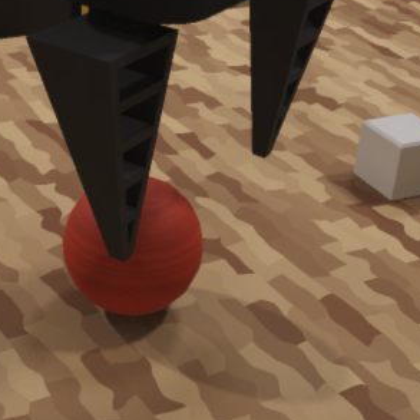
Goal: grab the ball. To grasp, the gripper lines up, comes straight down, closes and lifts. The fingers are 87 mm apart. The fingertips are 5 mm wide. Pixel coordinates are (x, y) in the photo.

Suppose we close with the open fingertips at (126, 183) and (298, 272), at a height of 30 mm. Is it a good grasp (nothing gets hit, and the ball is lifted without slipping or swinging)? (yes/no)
no
